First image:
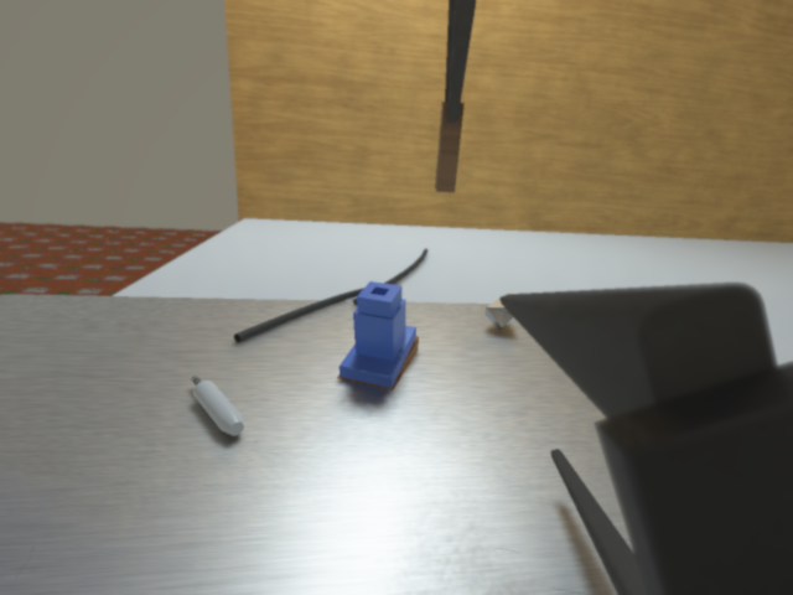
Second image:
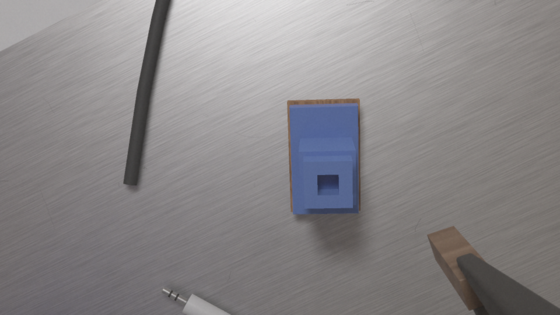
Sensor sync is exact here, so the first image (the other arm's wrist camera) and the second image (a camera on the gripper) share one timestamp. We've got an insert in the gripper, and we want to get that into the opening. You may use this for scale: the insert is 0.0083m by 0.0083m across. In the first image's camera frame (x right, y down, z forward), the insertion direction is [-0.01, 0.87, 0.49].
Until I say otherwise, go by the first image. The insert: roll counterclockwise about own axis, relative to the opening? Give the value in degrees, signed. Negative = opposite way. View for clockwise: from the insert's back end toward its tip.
18

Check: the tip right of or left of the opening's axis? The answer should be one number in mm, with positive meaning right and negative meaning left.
31.8

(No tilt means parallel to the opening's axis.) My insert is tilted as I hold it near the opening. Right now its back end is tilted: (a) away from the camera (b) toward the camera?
a

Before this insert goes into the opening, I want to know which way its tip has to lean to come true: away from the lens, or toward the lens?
Away from the lens

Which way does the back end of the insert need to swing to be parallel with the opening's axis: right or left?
left

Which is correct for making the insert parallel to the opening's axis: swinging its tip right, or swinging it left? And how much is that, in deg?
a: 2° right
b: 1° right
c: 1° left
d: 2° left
a

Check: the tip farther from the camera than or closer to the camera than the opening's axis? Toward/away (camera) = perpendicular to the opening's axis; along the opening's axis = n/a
closer
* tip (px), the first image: (444, 190)
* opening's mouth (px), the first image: (380, 291)
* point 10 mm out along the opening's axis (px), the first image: (379, 275)
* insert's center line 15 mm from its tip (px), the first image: (447, 156)
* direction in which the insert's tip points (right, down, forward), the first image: [-0.05, 0.89, 0.44]
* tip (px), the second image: (444, 242)
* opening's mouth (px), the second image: (328, 185)
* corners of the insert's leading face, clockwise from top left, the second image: (426, 234), (453, 225), (461, 250), (435, 259)
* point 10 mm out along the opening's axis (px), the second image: (328, 192)
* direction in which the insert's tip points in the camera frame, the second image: [0.03, -0.17, 0.98]
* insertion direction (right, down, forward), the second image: [0.06, -0.23, 0.97]
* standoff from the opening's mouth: 59.1 mm
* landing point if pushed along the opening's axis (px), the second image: (412, 187)
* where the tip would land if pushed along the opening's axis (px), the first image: (438, 301)
